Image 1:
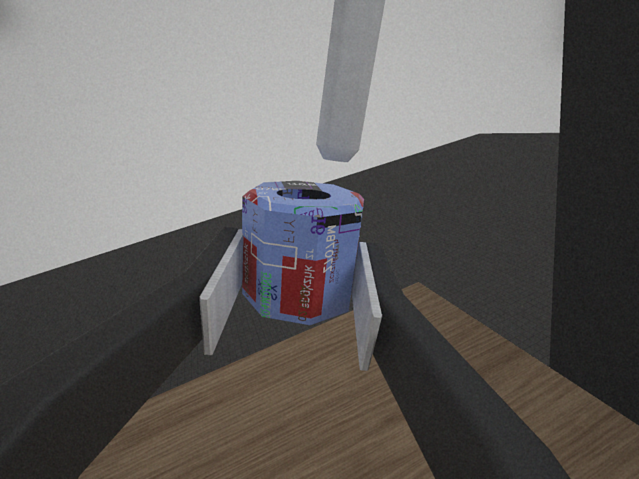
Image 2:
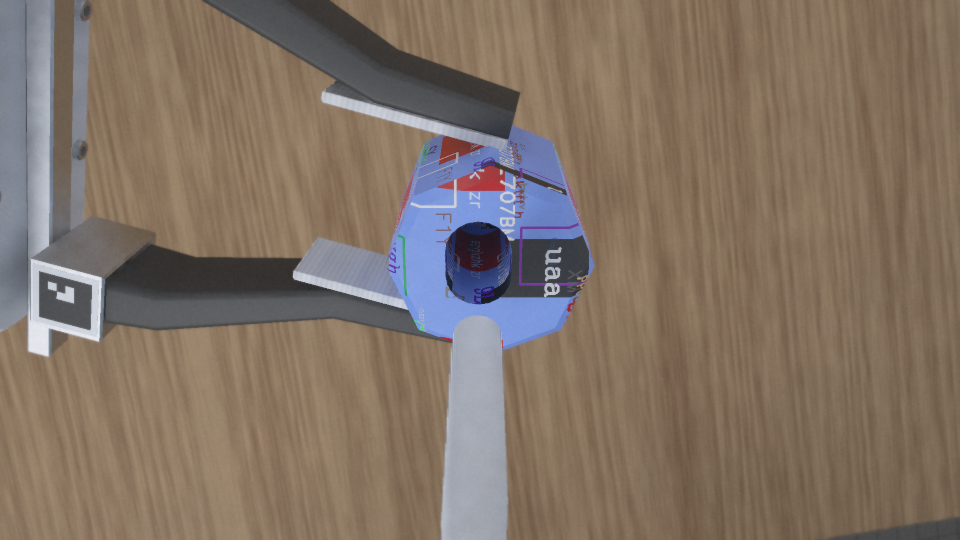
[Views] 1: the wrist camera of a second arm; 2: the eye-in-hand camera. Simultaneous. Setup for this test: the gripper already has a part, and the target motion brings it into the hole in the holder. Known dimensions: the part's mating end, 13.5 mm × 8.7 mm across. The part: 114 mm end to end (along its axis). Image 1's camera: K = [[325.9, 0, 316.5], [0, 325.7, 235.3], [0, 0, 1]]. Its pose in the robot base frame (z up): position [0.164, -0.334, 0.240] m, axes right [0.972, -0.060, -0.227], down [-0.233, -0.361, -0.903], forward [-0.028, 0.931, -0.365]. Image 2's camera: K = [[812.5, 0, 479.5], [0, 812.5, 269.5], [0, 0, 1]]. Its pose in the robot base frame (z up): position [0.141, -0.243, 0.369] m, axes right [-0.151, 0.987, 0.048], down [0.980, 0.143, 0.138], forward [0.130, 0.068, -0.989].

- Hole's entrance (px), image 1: (304, 193)
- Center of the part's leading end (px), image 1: (335, 160)
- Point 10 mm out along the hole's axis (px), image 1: (306, 162)
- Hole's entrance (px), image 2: (478, 264)
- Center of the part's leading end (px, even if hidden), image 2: (476, 334)
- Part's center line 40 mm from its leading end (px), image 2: (474, 490)
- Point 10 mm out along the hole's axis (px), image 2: (478, 287)
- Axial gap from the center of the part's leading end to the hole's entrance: 11.1 mm
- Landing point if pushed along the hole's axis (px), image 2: (476, 306)
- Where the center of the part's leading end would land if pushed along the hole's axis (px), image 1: (332, 195)
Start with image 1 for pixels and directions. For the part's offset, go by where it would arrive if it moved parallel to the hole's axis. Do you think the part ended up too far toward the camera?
No
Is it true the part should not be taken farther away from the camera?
Yes
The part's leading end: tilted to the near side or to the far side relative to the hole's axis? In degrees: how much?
Near side, 0.6°
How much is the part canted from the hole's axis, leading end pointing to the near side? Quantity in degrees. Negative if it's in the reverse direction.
0.6
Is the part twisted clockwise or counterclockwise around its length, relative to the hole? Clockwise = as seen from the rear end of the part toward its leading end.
Clockwise
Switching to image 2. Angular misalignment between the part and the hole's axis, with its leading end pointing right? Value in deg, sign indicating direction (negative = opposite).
0.1
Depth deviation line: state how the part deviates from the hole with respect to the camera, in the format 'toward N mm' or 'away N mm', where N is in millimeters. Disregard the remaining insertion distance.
away 9.2 mm
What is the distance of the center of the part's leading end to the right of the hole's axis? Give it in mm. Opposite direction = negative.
-0.3
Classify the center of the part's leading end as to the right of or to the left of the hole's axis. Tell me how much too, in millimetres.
Left, 0.3 mm
